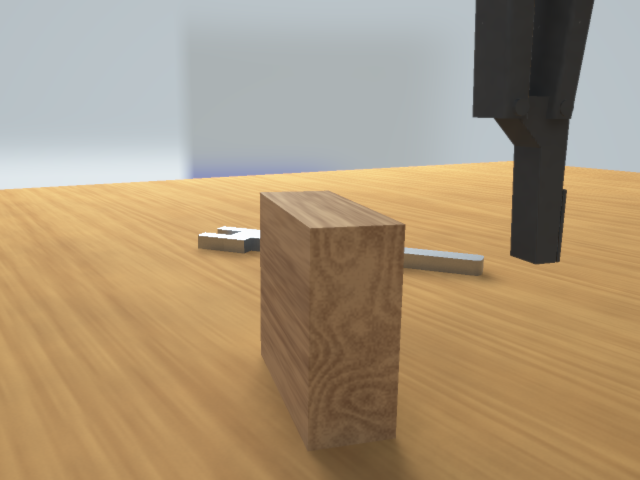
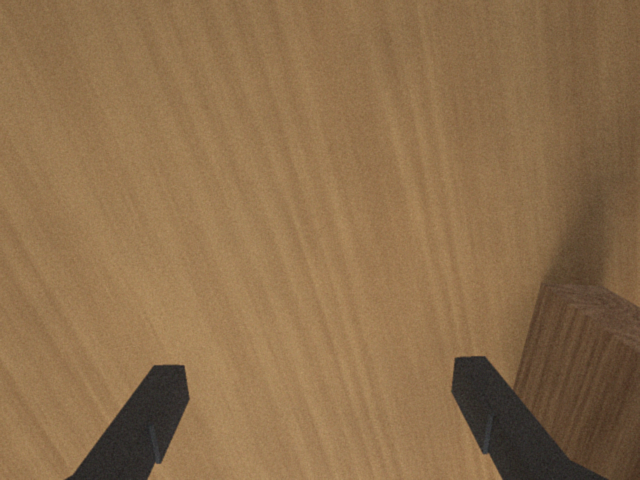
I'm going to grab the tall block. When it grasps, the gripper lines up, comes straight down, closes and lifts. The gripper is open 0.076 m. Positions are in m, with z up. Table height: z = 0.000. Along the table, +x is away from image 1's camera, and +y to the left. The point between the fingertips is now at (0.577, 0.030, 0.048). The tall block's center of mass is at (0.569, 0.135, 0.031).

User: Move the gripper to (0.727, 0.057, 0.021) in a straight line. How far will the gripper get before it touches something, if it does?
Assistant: All the way
